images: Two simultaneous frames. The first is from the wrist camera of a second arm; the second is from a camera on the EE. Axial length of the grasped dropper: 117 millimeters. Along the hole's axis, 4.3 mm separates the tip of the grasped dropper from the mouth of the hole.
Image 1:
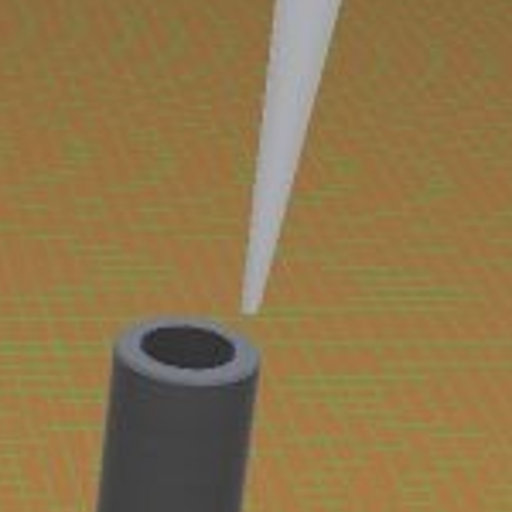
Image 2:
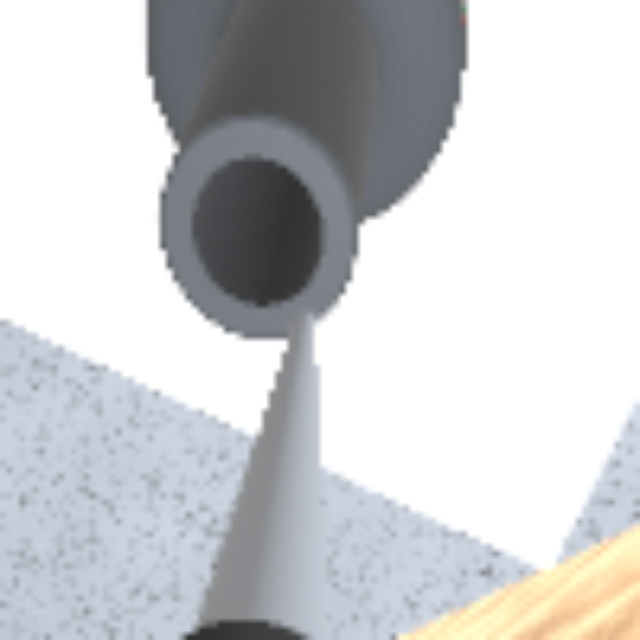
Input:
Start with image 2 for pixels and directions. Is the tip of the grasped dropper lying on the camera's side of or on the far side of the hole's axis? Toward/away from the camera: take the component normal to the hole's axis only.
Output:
far side
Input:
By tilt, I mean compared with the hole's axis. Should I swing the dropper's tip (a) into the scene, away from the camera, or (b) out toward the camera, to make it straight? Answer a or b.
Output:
a
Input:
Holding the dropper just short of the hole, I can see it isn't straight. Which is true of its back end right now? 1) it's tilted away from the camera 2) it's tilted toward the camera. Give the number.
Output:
1
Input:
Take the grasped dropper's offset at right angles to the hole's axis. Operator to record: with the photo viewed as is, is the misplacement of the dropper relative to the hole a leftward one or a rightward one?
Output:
Rightward
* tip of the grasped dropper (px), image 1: x=249, y=309
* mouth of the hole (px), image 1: x=188, y=347
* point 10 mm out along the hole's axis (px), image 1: x=198, y=256
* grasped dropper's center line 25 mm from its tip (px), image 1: x=292, y=80
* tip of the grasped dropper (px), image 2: x=305, y=321
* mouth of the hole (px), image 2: x=258, y=233
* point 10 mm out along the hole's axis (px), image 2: x=247, y=276
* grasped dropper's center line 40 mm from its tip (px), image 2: x=269, y=593
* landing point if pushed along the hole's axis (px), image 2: x=308, y=302
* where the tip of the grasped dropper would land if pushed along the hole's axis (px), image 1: x=244, y=348
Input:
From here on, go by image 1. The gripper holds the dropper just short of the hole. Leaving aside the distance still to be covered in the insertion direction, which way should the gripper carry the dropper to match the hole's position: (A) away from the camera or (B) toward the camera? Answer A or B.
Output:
B
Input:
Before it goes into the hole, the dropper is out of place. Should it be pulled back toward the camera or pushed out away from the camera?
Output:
Pulled back
